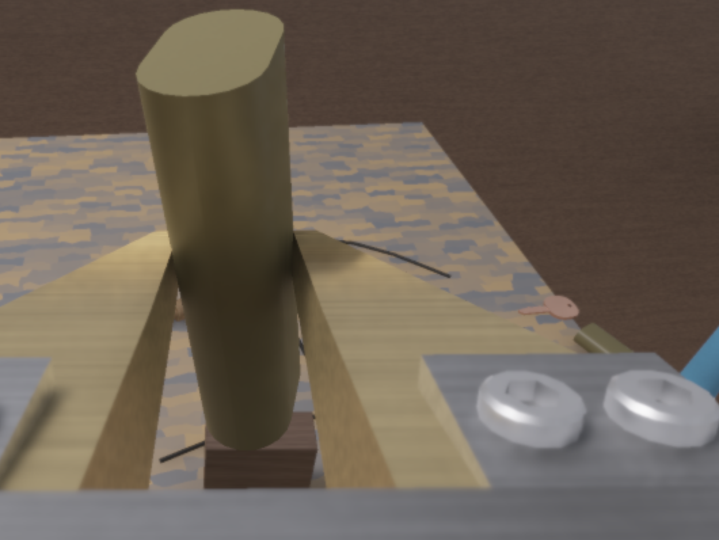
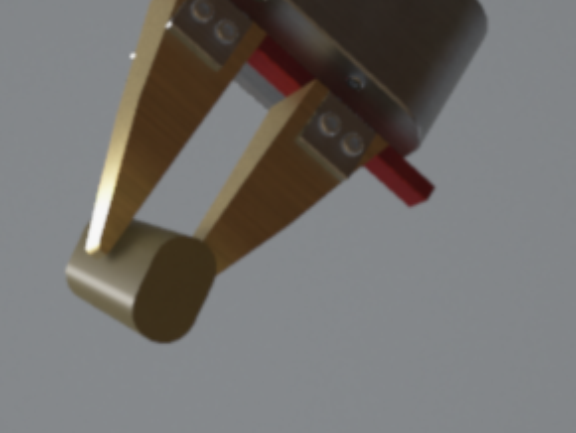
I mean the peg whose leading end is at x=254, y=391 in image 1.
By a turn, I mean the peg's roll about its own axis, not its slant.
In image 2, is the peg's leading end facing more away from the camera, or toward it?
toward
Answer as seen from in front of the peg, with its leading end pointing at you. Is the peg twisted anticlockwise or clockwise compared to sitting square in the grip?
anticlockwise
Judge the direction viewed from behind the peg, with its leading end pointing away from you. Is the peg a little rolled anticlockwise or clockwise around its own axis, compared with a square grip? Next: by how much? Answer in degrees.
clockwise, 13°
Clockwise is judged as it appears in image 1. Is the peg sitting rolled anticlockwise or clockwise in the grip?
clockwise
